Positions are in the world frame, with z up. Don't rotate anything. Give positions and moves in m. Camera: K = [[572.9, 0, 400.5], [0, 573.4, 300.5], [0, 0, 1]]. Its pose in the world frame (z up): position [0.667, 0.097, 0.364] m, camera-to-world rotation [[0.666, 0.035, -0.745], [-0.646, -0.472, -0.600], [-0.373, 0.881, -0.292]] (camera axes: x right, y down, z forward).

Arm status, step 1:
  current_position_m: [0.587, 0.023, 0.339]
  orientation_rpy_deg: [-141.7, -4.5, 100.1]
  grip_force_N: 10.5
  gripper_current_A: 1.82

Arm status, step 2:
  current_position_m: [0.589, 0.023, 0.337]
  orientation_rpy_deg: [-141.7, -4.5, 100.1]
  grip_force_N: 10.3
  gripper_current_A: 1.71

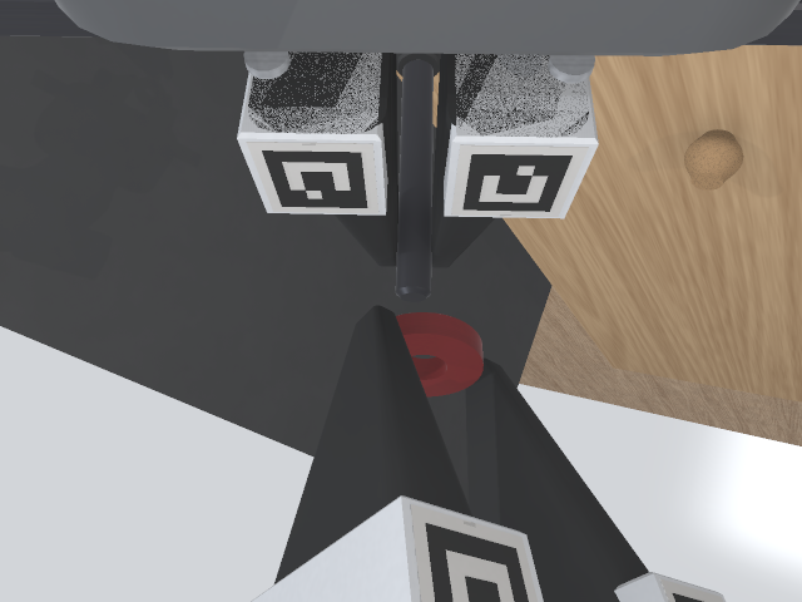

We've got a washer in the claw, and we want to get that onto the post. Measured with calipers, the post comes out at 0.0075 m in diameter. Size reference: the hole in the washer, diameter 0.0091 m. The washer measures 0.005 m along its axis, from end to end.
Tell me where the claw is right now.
[0.589, 0.023, 0.337]

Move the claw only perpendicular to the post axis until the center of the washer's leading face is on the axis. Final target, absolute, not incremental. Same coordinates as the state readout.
[0.585, 0.022, 0.338]
